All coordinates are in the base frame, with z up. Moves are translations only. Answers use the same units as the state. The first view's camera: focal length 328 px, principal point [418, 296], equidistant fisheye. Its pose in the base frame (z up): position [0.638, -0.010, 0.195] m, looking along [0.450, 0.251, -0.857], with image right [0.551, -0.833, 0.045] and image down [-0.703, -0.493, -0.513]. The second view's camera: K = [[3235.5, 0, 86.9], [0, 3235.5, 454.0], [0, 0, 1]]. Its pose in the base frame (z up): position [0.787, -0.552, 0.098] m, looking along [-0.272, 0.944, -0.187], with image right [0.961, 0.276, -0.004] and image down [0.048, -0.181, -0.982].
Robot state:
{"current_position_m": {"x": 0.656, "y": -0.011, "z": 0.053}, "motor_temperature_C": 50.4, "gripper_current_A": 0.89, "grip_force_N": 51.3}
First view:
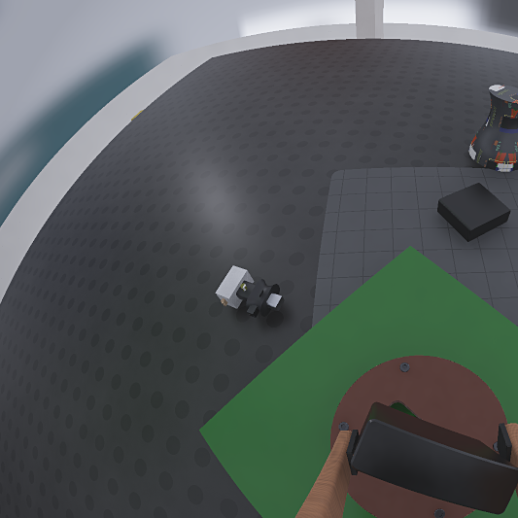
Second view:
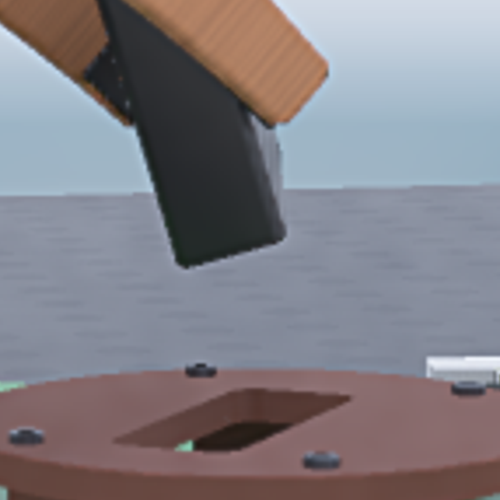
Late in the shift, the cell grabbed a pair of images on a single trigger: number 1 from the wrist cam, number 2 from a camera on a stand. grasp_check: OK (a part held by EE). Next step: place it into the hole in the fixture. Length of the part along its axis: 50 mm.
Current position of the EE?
{"x": 0.656, "y": -0.011, "z": 0.053}

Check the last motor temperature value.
50.4 C

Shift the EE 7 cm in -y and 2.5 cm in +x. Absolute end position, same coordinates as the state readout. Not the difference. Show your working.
Now at {"x": 0.656, "y": -0.011, "z": 0.053}
Move by {"x": 0.025, "y": -0.070, "z": 0.000}
x: 0.656 + 0.025 = 0.681
y: -0.011 - 0.070 = -0.081
z: 0.053 + 0.000 = 0.053
Answer: {"x": 0.681, "y": -0.081, "z": 0.053}
